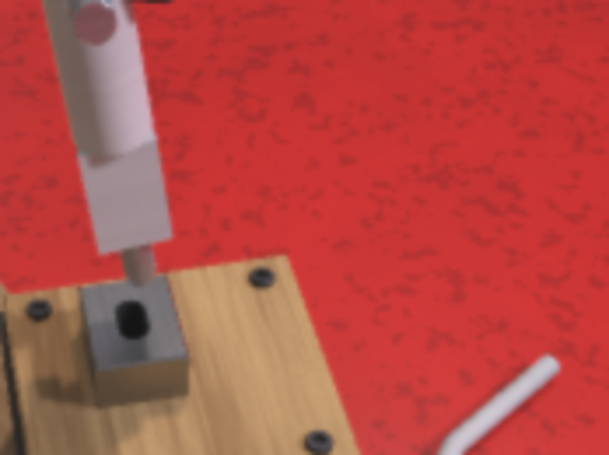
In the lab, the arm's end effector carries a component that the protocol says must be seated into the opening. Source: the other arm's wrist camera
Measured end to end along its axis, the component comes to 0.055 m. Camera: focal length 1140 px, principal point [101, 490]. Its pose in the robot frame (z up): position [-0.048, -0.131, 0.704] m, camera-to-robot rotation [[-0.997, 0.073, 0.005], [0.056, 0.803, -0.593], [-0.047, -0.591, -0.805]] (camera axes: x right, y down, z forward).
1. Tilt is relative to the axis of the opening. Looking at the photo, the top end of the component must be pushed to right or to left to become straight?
right
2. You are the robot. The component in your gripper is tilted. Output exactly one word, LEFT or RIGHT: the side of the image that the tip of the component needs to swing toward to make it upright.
LEFT
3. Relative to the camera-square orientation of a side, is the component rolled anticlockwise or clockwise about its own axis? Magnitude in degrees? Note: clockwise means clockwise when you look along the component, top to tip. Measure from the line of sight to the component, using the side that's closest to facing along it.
anticlockwise, 2°
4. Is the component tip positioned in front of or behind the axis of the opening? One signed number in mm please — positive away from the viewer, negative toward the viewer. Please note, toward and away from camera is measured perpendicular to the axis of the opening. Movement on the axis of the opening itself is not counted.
0
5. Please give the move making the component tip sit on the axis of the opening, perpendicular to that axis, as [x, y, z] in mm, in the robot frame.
[1.4, 0.1, 0.0]
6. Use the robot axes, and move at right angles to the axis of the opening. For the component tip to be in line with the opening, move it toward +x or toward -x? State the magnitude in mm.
+x, 1 mm
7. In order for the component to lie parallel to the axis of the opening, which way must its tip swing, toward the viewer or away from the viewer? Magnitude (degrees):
away, 9°
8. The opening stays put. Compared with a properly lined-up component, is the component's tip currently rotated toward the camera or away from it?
The tip is rotated 9° toward the camera.
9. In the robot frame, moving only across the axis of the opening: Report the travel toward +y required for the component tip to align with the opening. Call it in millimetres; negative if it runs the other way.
0
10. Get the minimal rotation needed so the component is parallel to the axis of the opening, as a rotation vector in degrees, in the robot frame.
[-9, -8, 0]
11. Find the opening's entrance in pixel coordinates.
[132, 319]
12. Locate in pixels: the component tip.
[140, 274]
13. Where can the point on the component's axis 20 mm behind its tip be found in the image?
[115, 146]
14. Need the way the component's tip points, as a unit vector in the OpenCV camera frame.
[0.18, 0.69, 0.70]
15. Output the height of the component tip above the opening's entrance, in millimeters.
9 mm
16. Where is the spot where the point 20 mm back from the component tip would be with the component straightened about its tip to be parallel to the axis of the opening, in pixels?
[137, 157]
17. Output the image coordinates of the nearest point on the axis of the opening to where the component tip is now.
[130, 275]
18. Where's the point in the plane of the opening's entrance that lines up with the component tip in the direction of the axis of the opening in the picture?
[141, 318]
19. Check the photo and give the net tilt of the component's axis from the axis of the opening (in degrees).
12°
